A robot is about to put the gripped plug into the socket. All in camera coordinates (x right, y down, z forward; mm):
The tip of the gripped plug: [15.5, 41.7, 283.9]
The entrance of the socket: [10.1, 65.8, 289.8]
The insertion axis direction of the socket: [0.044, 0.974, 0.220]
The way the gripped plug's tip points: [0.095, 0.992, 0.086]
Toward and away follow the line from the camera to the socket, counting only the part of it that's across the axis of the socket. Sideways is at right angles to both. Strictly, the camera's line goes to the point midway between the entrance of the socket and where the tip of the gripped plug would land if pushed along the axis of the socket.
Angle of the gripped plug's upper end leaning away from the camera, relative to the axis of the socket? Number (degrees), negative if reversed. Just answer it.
8
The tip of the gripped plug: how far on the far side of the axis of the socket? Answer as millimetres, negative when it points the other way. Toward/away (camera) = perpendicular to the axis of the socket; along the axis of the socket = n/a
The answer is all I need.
0
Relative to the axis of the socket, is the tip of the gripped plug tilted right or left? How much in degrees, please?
right, 3°
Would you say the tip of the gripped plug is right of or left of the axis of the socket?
right
